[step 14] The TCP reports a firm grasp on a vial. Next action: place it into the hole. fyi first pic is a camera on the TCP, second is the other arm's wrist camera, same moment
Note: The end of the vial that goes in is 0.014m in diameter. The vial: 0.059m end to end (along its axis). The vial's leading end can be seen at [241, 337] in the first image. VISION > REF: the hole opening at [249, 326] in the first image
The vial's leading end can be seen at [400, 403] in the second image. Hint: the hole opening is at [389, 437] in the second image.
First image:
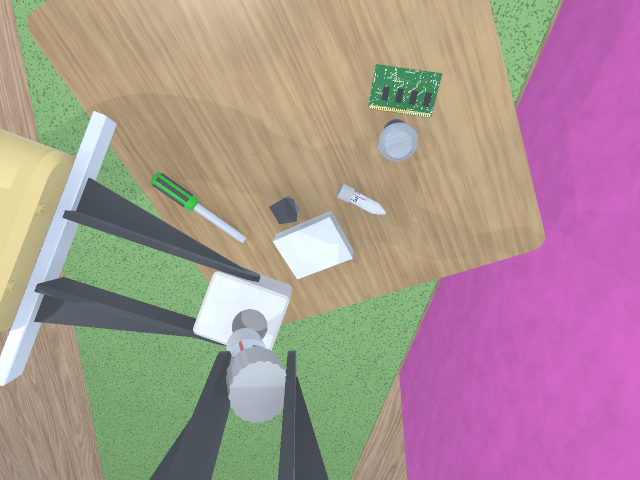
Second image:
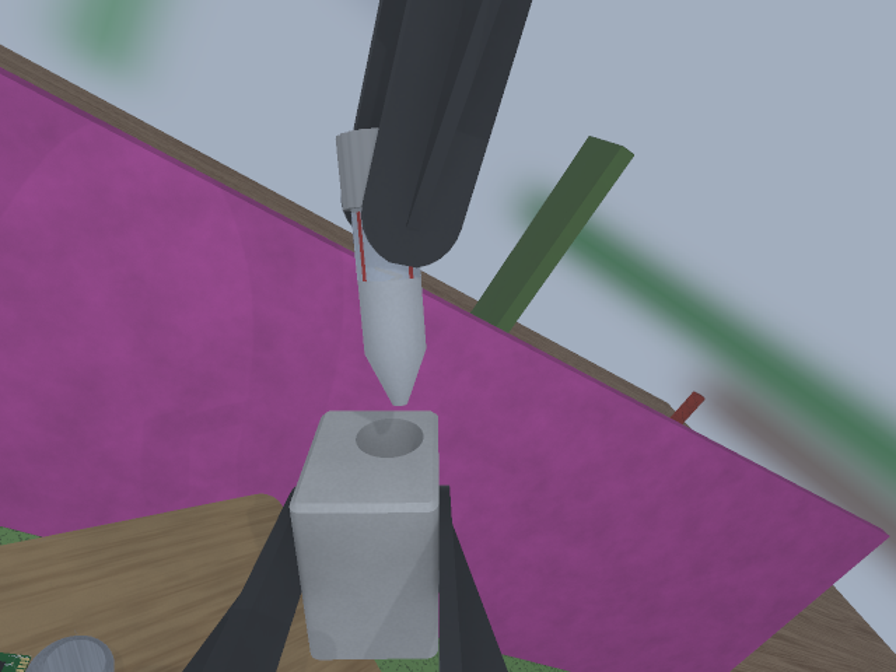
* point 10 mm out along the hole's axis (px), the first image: [246, 332]
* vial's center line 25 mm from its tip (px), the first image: [247, 355]
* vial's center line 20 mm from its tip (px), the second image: [392, 318]
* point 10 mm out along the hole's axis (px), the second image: [388, 401]
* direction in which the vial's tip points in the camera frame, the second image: [0.06, 0.98, 0.18]
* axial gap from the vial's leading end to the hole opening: 1.01 cm
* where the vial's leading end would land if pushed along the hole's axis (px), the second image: [401, 439]
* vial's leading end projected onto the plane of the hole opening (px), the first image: [245, 331]
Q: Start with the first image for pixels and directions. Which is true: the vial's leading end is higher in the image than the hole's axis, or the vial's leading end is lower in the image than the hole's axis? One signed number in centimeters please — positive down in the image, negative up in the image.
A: 0.22
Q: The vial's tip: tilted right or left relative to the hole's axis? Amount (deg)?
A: 14.4 deg left
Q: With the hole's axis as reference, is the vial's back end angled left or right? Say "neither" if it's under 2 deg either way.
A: right
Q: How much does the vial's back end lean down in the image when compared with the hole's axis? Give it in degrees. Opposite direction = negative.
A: 0.9
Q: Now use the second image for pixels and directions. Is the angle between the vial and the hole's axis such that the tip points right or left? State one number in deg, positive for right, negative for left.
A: 2.7
